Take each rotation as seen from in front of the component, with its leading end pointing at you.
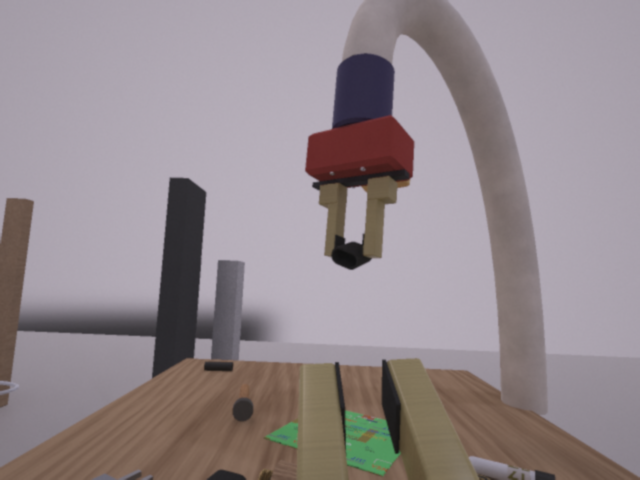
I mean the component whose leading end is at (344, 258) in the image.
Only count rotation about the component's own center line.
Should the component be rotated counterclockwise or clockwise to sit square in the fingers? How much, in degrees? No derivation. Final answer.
21.0° counterclockwise
